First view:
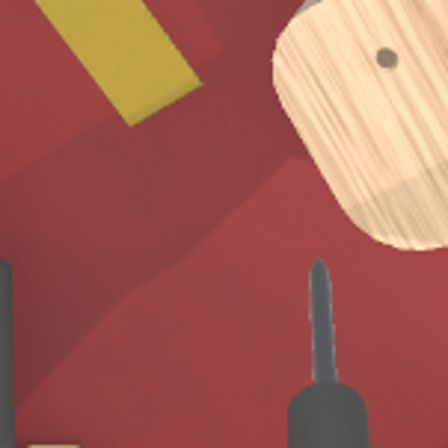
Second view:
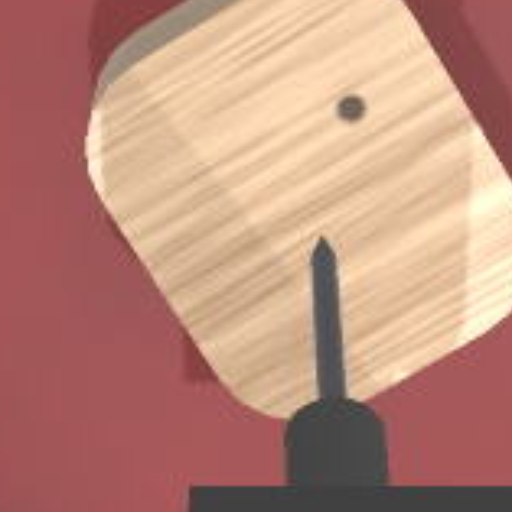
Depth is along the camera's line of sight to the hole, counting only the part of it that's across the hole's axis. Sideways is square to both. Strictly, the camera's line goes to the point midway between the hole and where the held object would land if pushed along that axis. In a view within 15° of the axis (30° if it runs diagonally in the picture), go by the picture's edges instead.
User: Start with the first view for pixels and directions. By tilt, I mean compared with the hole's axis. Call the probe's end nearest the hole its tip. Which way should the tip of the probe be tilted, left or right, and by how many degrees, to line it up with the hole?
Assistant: Right, 16 degrees

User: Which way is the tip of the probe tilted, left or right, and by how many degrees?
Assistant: Left, 16 degrees

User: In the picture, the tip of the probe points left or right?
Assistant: left

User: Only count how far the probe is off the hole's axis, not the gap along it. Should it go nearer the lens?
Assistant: Yes

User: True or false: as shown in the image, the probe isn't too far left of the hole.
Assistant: True
